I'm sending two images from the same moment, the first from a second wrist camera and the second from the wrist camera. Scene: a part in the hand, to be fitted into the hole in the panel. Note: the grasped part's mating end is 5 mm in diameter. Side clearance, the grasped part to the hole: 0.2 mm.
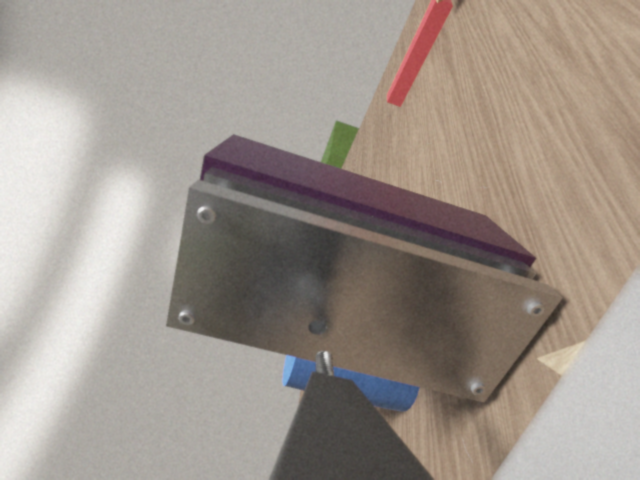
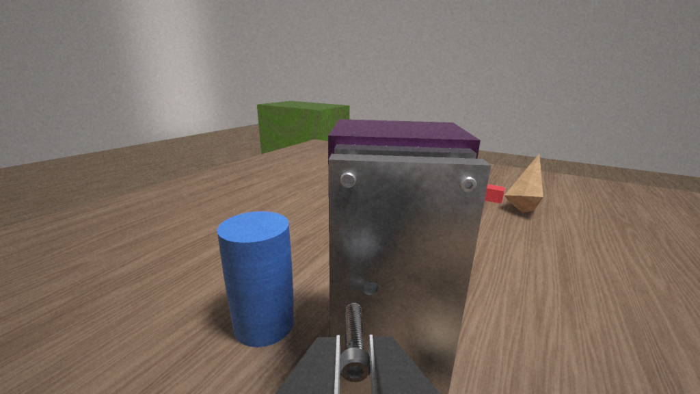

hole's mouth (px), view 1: [317, 327]
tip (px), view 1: [324, 357]
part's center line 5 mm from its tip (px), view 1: [324, 369]
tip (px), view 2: [353, 308]
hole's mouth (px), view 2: [370, 288]
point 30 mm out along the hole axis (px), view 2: [368, 368]
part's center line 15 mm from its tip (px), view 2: [354, 347]
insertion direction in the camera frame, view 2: [0.06, -0.37, 0.93]
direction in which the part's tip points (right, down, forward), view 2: [-0.02, -0.36, 0.93]
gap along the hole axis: 5.9 mm
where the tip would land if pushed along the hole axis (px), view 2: [354, 296]
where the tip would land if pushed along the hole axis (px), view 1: [323, 342]

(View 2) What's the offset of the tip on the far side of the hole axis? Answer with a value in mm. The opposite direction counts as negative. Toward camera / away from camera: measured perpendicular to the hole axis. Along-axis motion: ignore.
3.7

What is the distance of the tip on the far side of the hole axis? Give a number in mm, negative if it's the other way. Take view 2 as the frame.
3.7

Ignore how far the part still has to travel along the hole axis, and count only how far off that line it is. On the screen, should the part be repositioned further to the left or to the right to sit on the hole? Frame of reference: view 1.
It should be repositioned further to the left.
